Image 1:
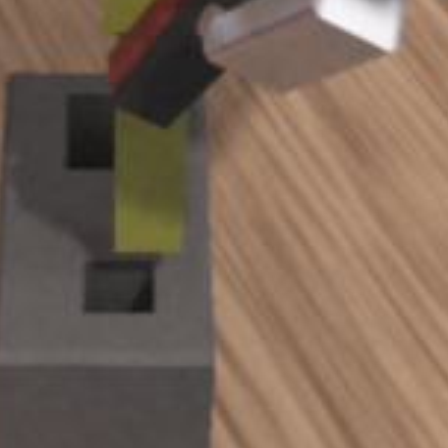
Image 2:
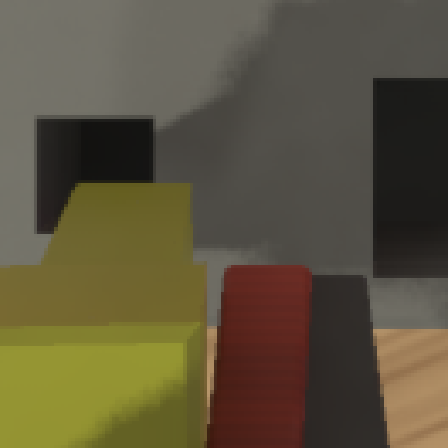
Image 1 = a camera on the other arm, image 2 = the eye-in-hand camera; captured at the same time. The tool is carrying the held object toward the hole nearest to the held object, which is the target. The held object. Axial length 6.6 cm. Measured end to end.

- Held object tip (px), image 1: (147, 229)

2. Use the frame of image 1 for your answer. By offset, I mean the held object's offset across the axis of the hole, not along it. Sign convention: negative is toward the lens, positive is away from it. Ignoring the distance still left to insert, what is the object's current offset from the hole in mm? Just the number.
5.2
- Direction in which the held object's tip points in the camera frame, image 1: [-0.01, 0.77, 0.63]
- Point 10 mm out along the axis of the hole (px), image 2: (79, 194)
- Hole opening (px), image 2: (94, 176)
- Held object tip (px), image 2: (135, 240)
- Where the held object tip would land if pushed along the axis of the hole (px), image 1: (146, 264)

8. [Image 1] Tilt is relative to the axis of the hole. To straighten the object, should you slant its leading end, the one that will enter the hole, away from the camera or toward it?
away

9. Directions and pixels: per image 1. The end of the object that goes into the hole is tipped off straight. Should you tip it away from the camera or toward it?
away
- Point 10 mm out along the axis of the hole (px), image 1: (119, 246)
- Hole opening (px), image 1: (119, 286)
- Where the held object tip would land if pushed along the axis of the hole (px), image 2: (146, 222)
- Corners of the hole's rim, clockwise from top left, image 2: (35, 116), (154, 117), (154, 235), (35, 234)

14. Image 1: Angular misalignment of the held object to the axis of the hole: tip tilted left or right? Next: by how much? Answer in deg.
0 degrees

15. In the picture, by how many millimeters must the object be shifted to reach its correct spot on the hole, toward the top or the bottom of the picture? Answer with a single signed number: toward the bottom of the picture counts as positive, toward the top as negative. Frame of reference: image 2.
-4.7 mm
